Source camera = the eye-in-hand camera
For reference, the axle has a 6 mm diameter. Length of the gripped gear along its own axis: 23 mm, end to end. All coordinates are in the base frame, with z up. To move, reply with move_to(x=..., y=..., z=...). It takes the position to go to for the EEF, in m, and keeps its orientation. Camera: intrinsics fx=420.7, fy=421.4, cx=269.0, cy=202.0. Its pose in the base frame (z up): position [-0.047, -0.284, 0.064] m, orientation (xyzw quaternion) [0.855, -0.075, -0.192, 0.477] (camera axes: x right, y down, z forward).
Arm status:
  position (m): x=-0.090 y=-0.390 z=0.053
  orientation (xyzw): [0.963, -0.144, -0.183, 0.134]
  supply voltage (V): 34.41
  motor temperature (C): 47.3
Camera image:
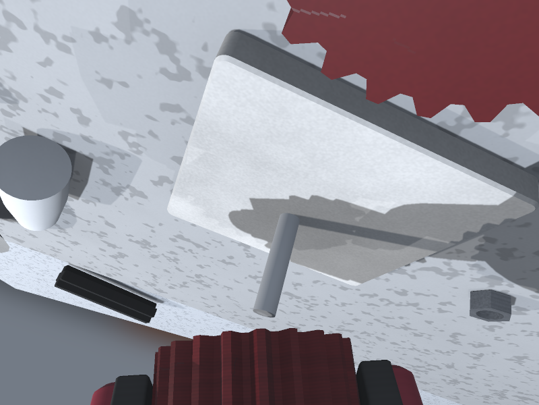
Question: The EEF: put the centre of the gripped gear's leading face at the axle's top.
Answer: move_to(x=-0.088, y=-0.386, z=0.044)
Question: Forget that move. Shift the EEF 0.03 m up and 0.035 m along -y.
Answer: move_to(x=-0.090, y=-0.425, z=0.083)
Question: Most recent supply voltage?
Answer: 34.41 V
